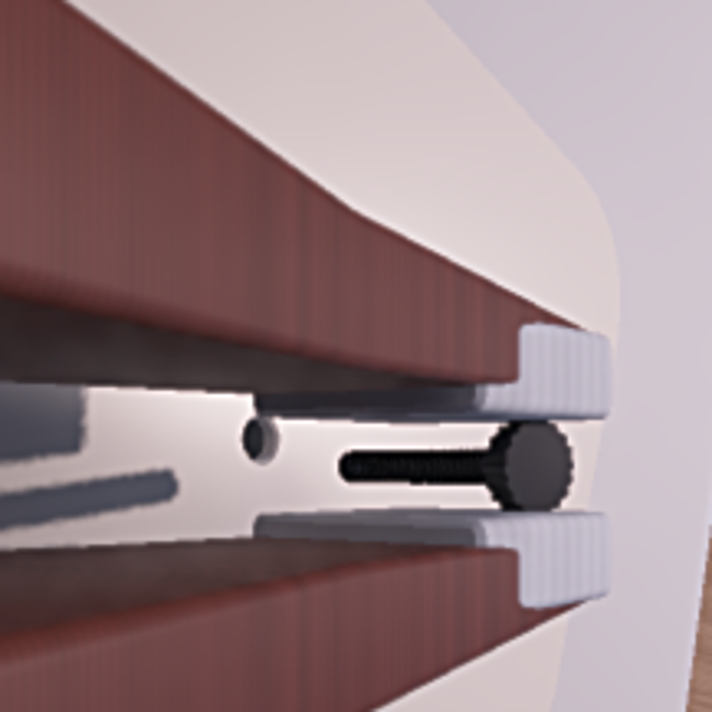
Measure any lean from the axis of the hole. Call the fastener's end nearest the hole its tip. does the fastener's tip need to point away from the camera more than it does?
no
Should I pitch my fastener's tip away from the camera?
No.
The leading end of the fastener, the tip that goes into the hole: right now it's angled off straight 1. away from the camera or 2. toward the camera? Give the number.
1
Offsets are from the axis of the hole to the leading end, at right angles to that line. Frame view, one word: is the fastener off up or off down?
down
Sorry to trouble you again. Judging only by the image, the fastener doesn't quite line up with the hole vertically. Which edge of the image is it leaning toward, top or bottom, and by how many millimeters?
Bottom, 2.6 mm
